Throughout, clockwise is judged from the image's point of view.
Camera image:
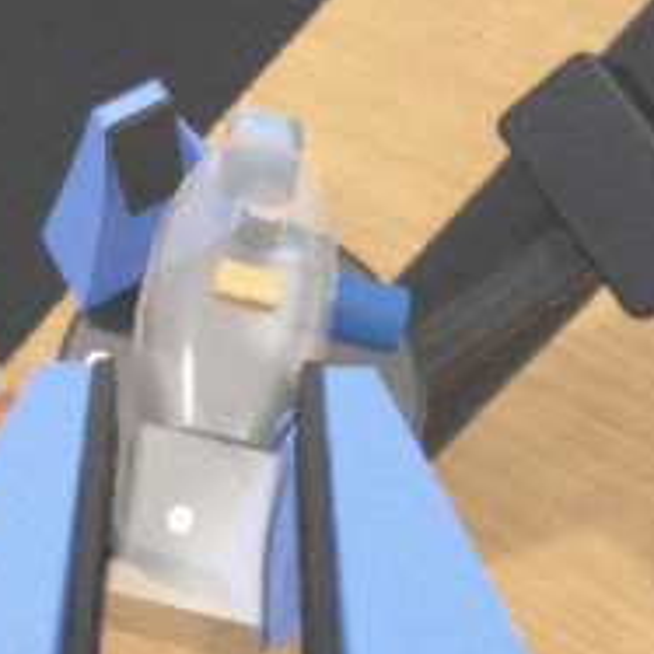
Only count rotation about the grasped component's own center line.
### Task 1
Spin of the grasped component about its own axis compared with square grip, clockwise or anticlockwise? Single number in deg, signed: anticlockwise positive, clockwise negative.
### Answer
-11
